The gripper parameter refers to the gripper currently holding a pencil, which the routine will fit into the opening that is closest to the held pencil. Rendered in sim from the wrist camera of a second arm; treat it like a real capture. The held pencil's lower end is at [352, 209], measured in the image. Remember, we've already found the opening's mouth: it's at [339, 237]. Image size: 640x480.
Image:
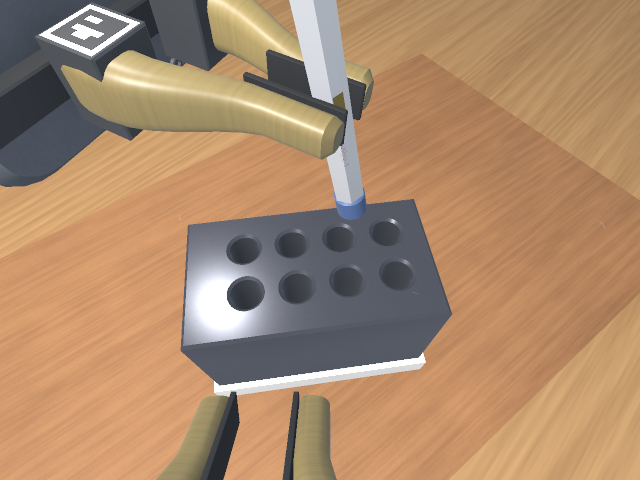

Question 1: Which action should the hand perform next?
Swing the pencil's tail end 10° right, pivoting on its lower end. Shift the pencil 4 mm left and 4 mm towards the camera. Then slide it straight in.
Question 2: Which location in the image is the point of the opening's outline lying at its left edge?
[324, 236]
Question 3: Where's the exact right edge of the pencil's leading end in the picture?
[363, 209]
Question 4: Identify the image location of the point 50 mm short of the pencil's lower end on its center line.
[326, 76]
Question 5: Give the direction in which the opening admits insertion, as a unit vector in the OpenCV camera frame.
[0.01, 0.53, 0.85]
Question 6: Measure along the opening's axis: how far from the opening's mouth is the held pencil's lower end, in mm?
11 mm
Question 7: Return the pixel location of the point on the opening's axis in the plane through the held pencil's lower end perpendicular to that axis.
[340, 218]
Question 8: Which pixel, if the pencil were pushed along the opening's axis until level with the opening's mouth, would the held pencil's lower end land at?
[350, 228]
